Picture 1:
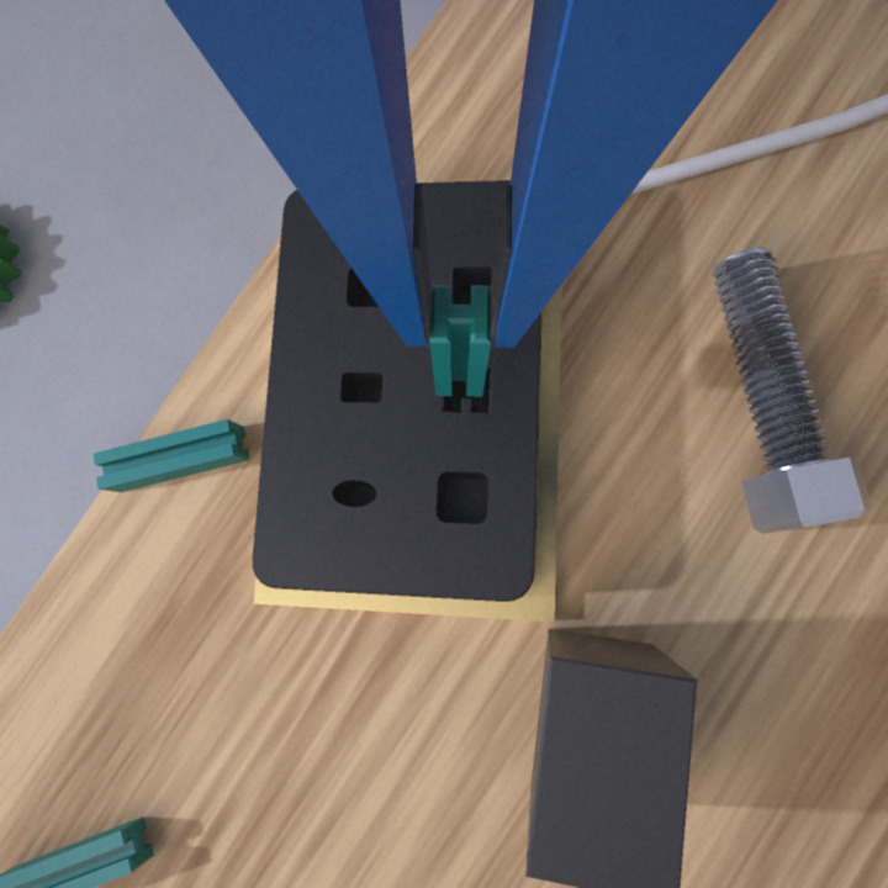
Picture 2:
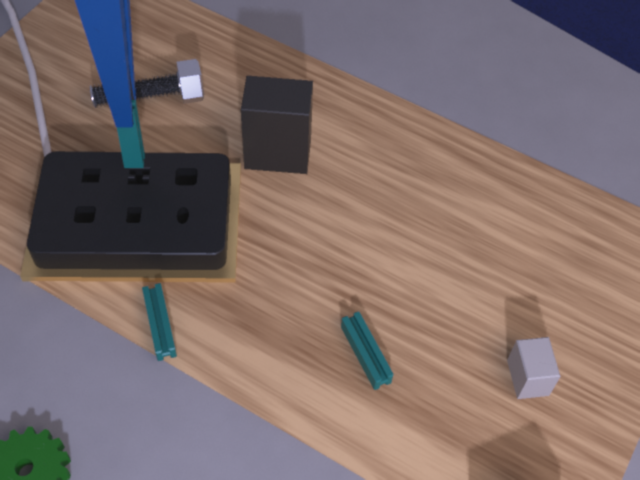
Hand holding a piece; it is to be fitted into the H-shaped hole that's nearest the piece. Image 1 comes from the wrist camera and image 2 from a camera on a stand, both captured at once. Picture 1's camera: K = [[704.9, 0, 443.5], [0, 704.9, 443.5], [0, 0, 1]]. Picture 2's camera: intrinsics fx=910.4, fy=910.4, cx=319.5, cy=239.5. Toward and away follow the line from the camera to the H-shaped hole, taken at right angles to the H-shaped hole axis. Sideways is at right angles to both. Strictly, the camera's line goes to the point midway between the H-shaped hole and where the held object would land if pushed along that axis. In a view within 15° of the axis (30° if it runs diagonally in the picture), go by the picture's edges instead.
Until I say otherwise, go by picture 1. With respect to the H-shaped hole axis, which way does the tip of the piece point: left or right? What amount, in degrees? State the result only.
Left, 6.4°
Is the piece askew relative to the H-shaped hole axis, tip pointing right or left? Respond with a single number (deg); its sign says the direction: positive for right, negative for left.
-6.4
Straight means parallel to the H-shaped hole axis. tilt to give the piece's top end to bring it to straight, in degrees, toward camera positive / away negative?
-2.9°
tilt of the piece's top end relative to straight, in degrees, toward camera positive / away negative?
+2.9°
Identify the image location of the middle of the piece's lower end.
(459, 374)
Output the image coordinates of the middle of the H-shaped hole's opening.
(466, 389)
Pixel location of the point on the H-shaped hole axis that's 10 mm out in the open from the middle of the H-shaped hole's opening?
(462, 379)
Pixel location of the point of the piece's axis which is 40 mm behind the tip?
(460, 319)
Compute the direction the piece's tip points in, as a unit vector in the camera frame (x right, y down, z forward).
[0.02, 0.16, 0.99]
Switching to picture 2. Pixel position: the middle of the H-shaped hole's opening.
(138, 176)
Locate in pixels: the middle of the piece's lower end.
(135, 162)
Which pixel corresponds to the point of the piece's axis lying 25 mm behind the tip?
(129, 130)
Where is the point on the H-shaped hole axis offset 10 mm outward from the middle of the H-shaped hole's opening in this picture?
(136, 165)
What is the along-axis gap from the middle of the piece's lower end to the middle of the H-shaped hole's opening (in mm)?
13.7 mm
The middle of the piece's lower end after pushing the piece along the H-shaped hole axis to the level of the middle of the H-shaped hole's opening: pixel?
(138, 176)
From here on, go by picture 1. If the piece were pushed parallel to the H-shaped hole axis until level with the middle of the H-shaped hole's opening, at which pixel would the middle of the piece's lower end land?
(465, 387)
